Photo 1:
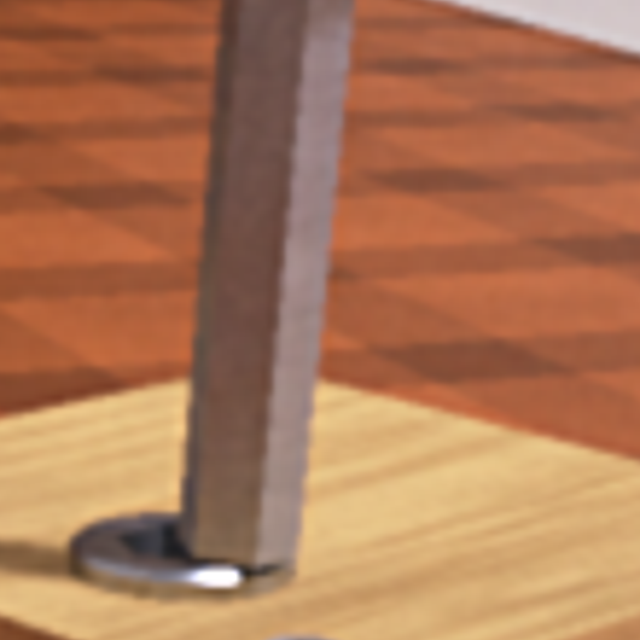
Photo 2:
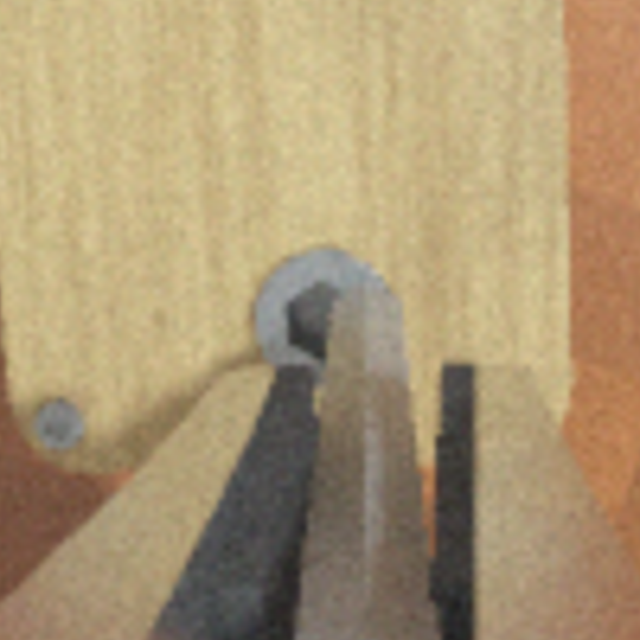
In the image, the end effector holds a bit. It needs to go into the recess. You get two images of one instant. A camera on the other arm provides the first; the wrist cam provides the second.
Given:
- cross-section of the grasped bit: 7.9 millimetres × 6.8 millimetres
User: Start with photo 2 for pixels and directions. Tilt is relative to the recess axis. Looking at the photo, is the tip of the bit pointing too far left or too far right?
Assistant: It's pointing too far left.
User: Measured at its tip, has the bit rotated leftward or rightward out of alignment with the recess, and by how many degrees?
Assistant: Leftward, 4°
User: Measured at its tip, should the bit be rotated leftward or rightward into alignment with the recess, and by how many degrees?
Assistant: Rightward, 4°
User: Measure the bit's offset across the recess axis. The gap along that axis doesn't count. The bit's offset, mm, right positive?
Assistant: 4.5 mm
